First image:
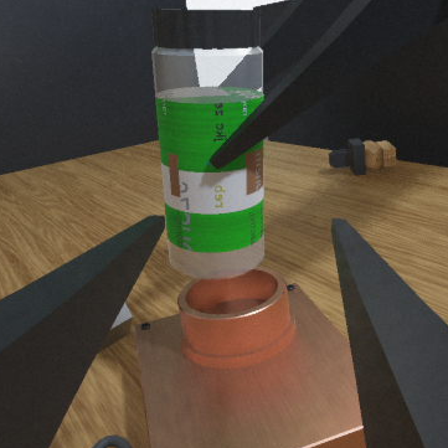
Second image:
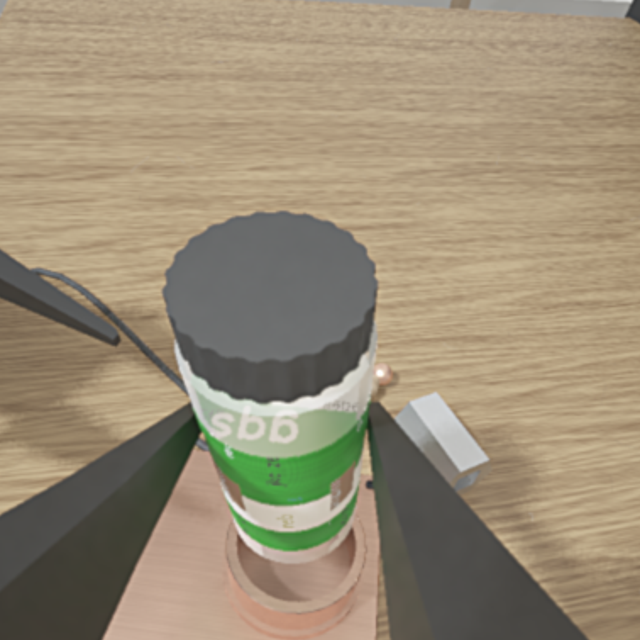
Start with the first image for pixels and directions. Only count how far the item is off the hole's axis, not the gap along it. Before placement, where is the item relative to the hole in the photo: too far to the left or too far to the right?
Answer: It's too far to the left.

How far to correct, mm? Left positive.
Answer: -4.1 mm

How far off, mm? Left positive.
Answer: 4.1 mm

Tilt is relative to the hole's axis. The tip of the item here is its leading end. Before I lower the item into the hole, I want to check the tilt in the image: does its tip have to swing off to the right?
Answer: Yes

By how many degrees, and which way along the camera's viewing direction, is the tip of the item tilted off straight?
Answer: 4° away from the camera

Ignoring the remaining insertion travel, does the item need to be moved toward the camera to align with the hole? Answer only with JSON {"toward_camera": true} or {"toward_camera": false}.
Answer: {"toward_camera": false}

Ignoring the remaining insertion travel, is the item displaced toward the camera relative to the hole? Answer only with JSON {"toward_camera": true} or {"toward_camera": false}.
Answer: {"toward_camera": true}
